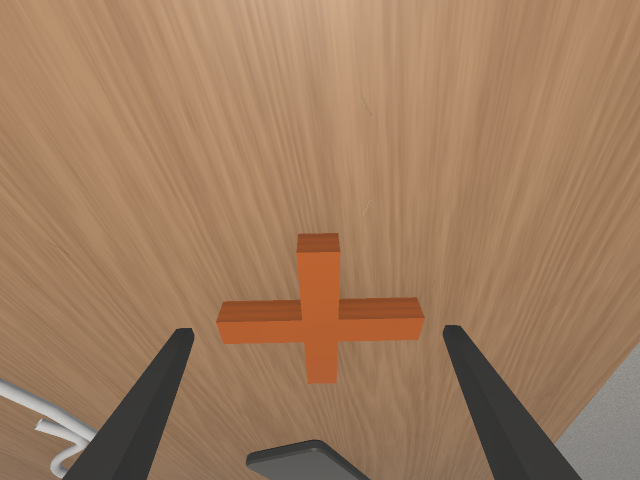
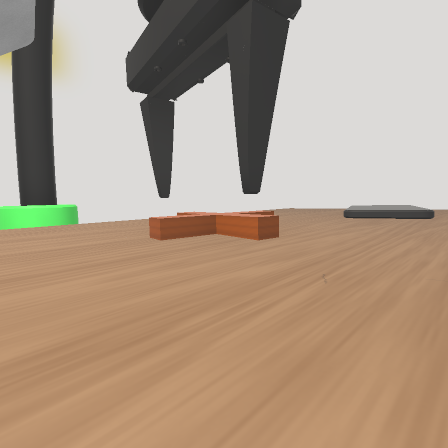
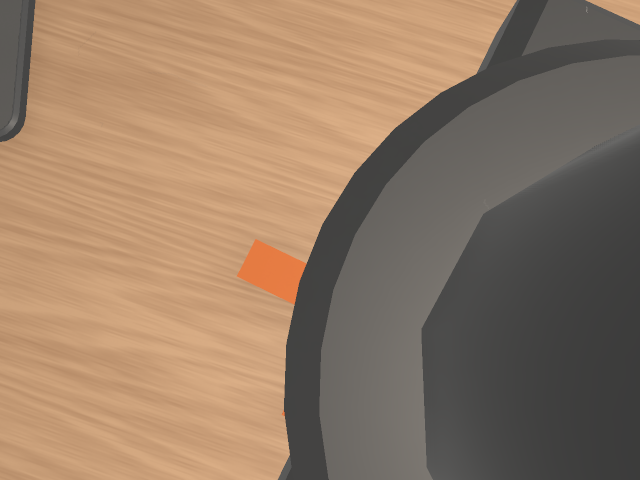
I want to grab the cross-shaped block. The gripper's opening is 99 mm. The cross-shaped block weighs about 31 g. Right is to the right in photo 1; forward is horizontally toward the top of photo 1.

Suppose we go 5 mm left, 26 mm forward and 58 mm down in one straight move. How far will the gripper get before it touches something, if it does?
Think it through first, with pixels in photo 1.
Path of the gripper's tip: [318, 330] to [308, 202]
Height above the table: 25 mm to -33 mm
After 28 mm, a finger hits the table at [200, 263].
Answer: About 28 mm
